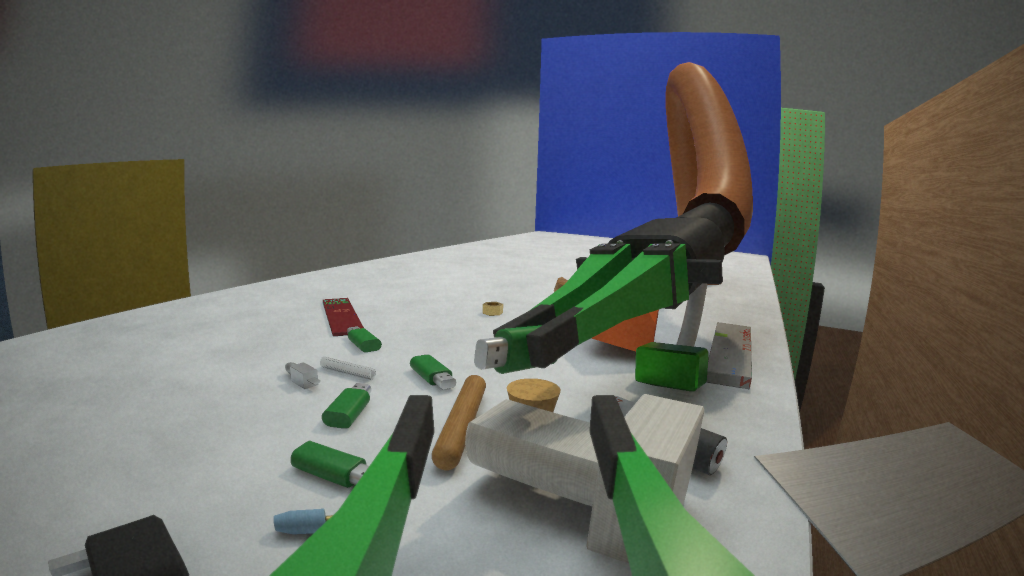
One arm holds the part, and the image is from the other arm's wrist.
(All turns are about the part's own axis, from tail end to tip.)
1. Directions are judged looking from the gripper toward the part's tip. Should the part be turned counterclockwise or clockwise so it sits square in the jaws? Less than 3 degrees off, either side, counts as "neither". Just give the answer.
Clockwise

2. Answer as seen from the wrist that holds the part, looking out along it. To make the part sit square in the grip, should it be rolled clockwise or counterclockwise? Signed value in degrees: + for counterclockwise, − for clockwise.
-7
